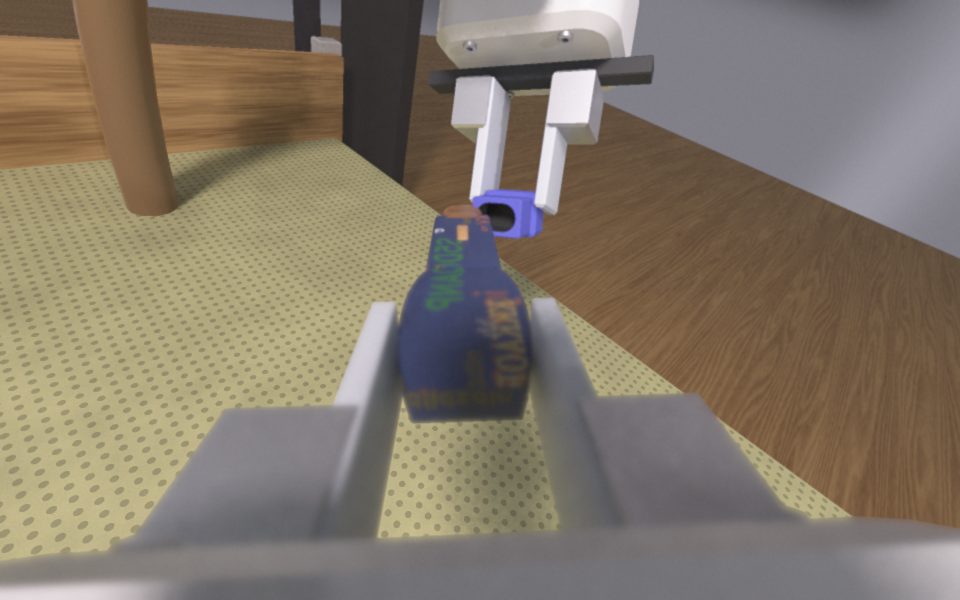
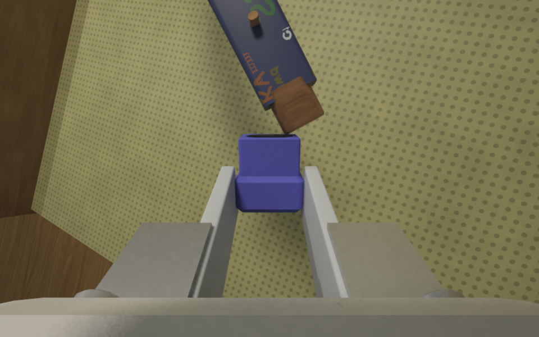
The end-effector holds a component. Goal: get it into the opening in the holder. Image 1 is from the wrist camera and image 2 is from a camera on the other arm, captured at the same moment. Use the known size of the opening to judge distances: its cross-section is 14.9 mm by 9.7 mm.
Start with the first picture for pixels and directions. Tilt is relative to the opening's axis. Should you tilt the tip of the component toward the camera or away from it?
toward
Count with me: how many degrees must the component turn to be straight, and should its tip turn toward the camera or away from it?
25 degrees, toward the camera.
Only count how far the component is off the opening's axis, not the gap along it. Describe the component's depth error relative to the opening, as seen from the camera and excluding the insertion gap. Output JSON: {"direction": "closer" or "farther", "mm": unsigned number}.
{"direction": "farther", "mm": 11.1}
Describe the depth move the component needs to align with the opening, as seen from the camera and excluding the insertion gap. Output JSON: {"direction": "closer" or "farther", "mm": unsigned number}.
{"direction": "closer", "mm": 11.1}
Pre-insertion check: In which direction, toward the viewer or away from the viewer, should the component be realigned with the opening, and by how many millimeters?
Toward the viewer, 11.1 mm
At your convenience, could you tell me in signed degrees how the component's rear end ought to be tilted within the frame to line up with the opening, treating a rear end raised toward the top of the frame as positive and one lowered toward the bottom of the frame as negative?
+16°
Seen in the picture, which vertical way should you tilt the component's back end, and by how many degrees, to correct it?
Up, 16°
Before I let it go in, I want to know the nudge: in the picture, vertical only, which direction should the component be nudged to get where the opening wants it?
Down
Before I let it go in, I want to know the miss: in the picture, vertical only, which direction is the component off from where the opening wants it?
Up
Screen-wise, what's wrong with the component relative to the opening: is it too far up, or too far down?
It's too far up on the screen.
